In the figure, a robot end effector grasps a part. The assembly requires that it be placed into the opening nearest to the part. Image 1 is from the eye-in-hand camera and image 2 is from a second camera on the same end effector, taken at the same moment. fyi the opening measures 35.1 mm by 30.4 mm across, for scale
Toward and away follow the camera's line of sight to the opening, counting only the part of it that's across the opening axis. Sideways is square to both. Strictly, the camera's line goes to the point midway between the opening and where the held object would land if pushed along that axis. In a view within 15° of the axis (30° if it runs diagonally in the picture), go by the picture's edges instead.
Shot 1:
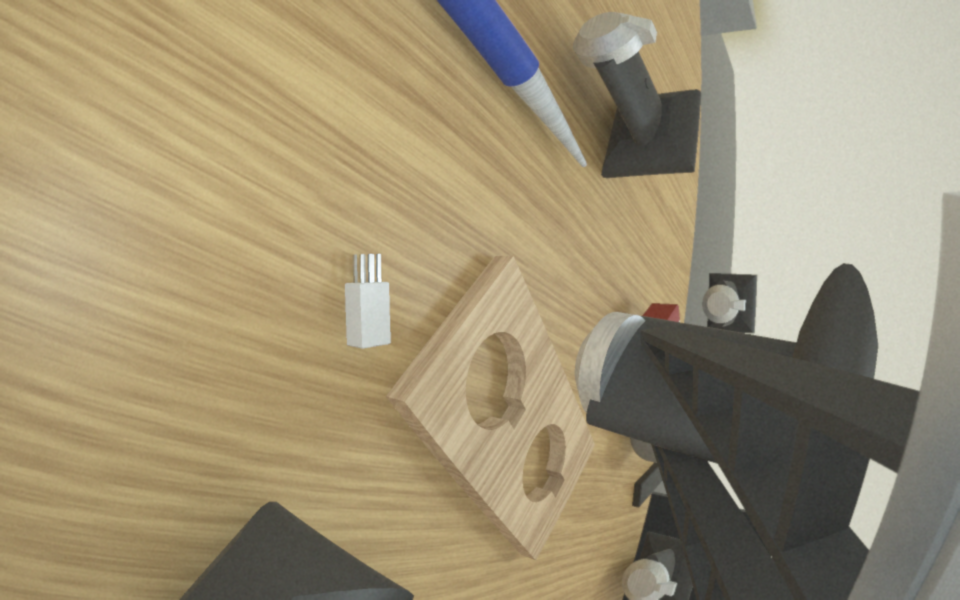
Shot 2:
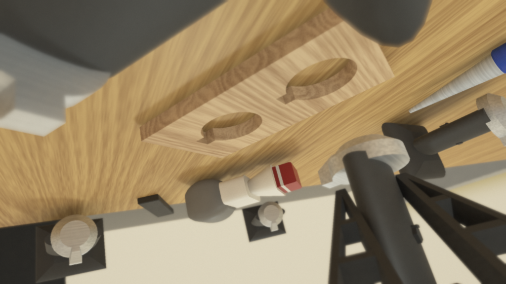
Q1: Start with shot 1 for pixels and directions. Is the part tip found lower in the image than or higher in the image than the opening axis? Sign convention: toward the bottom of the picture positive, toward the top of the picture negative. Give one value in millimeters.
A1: -9.7
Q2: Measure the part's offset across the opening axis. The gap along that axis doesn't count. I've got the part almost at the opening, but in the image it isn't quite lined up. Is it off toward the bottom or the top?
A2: top
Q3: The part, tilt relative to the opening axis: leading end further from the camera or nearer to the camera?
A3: Further
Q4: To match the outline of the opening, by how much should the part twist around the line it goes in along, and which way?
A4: Clockwise, 3.6°.
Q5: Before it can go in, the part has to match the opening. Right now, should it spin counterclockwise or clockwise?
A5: clockwise
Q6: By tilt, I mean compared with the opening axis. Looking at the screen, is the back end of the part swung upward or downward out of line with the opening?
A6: downward
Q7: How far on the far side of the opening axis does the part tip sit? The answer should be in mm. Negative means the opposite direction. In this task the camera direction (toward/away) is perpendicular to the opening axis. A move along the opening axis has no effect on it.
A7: 2.3
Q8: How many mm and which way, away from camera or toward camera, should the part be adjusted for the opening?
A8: 2.3 mm toward the camera.
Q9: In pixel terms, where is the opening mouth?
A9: (498, 381)
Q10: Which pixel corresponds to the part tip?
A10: (593, 361)
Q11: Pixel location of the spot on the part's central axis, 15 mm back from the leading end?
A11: (641, 373)
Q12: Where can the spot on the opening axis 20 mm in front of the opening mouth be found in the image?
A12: (554, 391)
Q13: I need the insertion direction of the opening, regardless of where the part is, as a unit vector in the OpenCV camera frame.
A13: [-0.78, -0.05, 0.63]
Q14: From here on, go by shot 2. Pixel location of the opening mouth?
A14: (321, 81)
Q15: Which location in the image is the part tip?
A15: (361, 145)
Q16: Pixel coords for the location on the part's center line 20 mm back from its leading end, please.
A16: (377, 192)
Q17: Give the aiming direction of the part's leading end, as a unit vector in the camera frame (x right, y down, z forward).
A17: [-0.16, -0.88, 0.45]
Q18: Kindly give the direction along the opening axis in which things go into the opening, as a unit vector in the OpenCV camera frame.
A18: [-0.23, -0.91, 0.35]
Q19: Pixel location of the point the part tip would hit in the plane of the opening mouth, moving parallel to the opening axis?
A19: (337, 83)
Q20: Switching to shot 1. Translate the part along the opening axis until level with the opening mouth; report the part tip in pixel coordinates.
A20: (507, 350)
